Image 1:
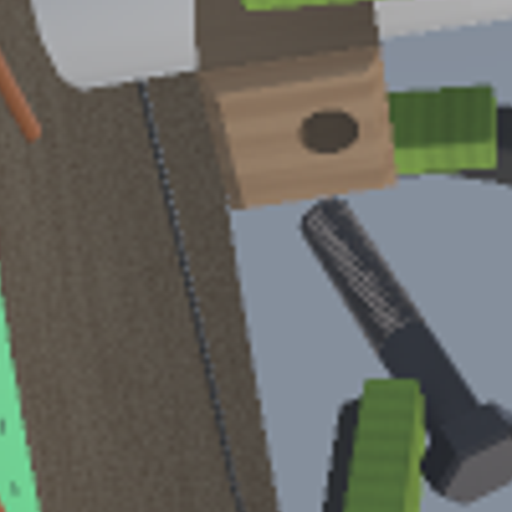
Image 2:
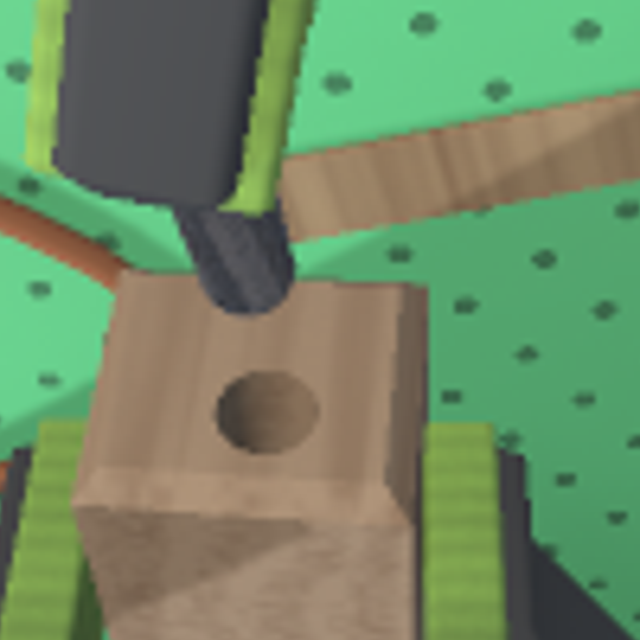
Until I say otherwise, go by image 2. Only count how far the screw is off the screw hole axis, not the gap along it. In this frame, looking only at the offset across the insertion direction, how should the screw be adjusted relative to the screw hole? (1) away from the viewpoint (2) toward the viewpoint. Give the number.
2
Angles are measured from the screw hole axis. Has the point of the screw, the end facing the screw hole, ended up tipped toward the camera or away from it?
Away from it
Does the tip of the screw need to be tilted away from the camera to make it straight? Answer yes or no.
no
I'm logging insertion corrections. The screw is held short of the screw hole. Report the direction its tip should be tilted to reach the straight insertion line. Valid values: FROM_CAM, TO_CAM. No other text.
TO_CAM
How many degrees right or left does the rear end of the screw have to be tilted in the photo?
4.4° right.
